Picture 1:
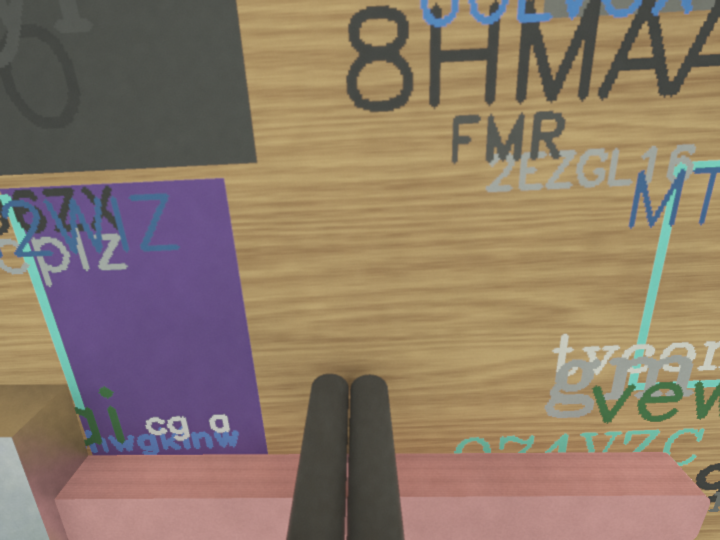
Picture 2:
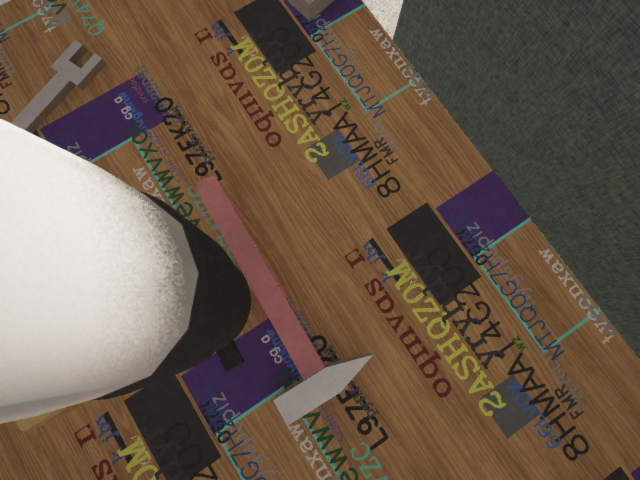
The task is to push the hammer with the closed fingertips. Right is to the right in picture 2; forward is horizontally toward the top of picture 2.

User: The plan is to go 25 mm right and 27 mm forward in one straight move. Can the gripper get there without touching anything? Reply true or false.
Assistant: false
